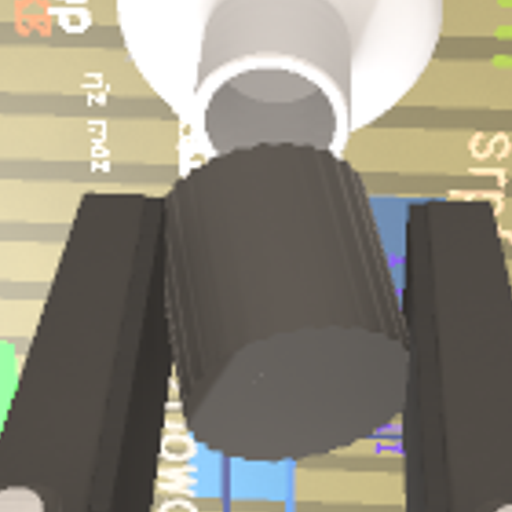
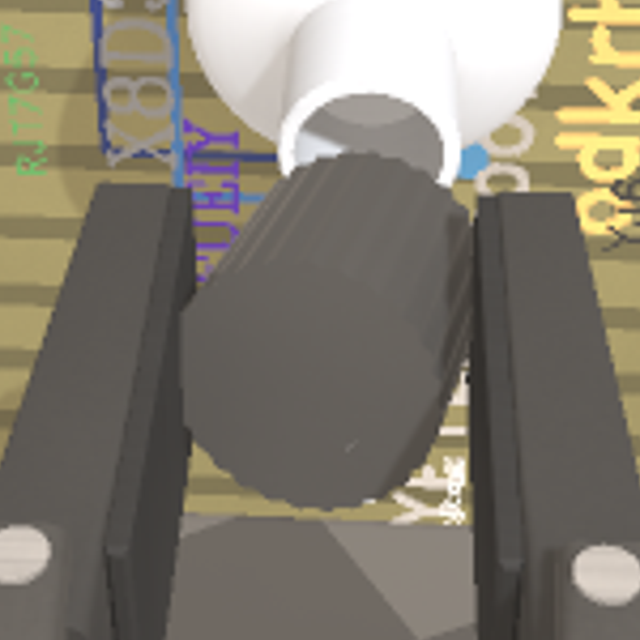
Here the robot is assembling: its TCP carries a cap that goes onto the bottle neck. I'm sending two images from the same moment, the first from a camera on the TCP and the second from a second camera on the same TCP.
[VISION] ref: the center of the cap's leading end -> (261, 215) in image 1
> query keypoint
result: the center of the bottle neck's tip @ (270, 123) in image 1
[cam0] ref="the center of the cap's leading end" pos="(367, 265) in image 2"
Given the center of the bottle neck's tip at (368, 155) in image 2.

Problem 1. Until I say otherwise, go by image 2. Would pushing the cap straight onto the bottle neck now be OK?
No. Tilt the cap's rear end 12.7° to the right and 13.1° away from the viewer, pivoting on its leading end. Then guide it straight on.
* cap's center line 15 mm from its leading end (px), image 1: (286, 326)
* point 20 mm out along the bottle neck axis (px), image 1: (262, 225)
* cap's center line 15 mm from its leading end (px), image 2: (328, 339)
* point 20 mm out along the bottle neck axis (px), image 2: (364, 279)
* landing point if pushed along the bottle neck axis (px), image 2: (370, 154)
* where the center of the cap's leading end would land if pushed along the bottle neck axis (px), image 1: (268, 124)
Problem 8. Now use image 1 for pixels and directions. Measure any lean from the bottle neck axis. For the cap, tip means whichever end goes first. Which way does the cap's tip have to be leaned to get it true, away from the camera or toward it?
Away
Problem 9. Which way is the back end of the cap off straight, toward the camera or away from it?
Away from the camera, by 12.3°.
